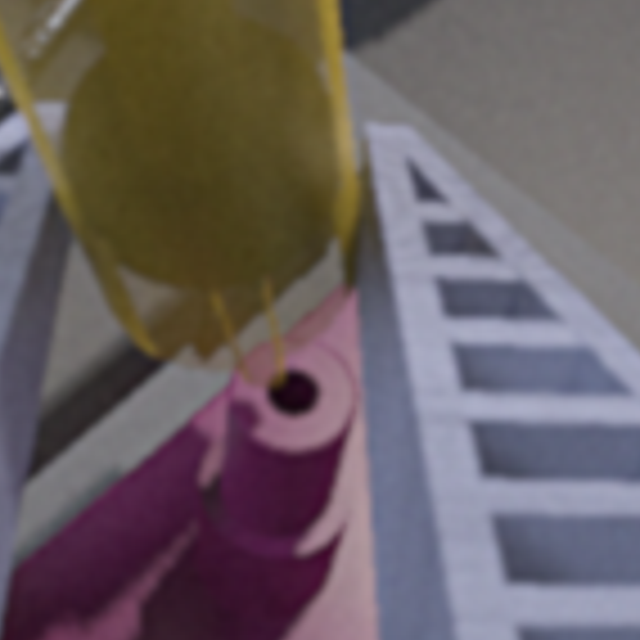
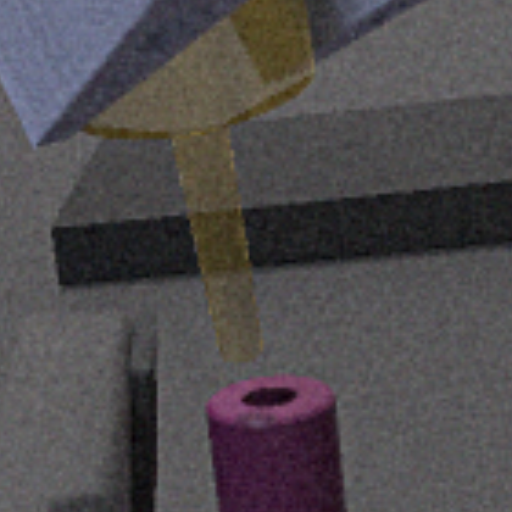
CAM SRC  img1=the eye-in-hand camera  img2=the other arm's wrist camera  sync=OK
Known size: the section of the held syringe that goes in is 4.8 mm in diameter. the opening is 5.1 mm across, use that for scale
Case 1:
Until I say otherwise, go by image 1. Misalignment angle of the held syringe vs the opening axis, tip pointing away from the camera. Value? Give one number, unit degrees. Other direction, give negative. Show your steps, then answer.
Tip at (263, 368)
50 mm back along its center line: (178, 63)
If it were straight, that would be at (308, 18)
The difference has a component of 56.3 px closer to the camera
At about 12.75 px/mm, that's 56.3 / 12.75 = 4.4 mm
Its top leans asin(4.4 / 50) = 5° that way, so its tip points farther from the camera
Answer: 5
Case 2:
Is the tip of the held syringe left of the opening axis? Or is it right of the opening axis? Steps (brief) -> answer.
Tip at (263, 368), opening at (293, 392)
Gap along the axis ≈ 5.4 mm
Pushed straight in, it lands at (259, 394)
Its miss has a component of 33.0 px left
Scale that way ≈ 11.06 px/mm
Offset = 33.0 / 11.06 = 3.0 mm
Answer: Left
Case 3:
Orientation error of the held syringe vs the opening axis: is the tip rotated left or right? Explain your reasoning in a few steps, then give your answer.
Tip at (263, 368)
50 mm back along its center line: (178, 63)
If it were straight, that would be at (308, 18)
The difference has a component of 120.6 px left
At about 15.99 px/mm, that's 120.6 / 15.99 = 7.5 mm
Its top leans asin(7.5 / 50) = 9° that way, so its tip points right
Answer: Right
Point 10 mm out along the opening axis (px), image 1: (301, 343)
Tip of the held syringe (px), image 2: (242, 352)
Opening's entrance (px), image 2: (269, 397)
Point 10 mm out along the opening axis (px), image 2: (258, 291)
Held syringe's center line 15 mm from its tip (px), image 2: (211, 196)
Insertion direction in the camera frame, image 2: [0.12, 0.95, 0.28]
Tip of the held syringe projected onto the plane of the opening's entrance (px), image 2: (248, 408)
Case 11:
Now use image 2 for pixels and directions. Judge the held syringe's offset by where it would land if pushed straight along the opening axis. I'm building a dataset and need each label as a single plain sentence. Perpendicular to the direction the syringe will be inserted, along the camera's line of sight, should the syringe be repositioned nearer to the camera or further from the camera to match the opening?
It should be repositioned further from the camera.
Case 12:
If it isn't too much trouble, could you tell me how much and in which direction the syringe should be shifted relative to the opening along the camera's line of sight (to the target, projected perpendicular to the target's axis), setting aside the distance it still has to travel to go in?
2.3 mm away from the camera
